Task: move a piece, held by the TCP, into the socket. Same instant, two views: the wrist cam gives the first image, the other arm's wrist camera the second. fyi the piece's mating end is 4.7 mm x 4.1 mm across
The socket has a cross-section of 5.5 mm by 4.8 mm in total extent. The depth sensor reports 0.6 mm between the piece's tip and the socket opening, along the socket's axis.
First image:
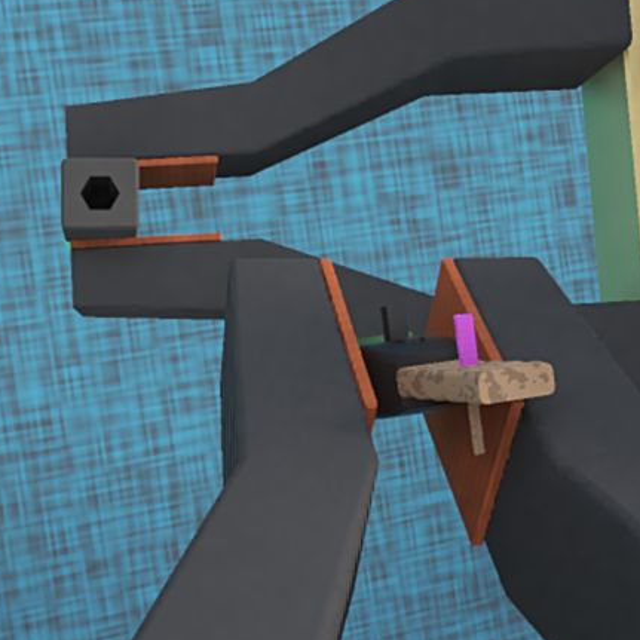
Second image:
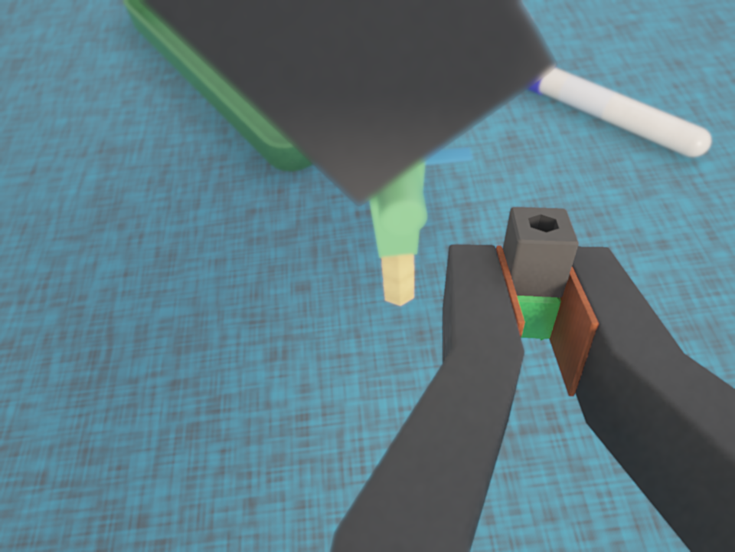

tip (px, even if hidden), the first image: (247, 367)
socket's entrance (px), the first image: (100, 193)
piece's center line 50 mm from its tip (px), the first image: (432, 378)
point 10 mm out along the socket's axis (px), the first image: (99, 177)
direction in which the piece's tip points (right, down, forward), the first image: [-0.20, 0.04, 0.98]
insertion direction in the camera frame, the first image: [-0.01, 0.10, 1.00]
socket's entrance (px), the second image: (543, 223)
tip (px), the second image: (398, 293)
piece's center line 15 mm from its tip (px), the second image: (395, 219)
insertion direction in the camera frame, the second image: [0.01, 0.76, 0.65]
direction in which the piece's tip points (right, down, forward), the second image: [0.07, 0.62, 0.78]
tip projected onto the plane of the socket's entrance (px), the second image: (398, 295)
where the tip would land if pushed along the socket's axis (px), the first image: (247, 367)

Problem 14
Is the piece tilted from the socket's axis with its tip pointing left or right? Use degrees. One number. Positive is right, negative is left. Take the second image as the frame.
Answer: 1

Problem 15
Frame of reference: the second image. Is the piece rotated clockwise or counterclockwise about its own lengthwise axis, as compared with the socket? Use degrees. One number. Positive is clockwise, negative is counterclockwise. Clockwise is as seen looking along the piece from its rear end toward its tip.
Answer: -7

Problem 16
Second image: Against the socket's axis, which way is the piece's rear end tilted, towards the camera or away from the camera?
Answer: towards

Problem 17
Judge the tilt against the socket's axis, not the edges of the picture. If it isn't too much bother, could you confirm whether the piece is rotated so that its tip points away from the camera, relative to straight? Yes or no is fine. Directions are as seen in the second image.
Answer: Yes

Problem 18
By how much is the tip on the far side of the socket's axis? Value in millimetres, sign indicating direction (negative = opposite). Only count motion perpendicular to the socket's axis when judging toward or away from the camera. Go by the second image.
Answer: -23.6

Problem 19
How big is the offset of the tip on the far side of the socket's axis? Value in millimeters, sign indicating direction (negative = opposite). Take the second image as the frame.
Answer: -23.6

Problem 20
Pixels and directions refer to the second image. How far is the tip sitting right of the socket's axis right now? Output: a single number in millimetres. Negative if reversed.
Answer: -20.1

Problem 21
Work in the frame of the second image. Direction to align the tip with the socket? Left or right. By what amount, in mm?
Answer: right, 20.1 mm

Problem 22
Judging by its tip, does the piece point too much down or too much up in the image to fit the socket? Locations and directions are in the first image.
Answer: up
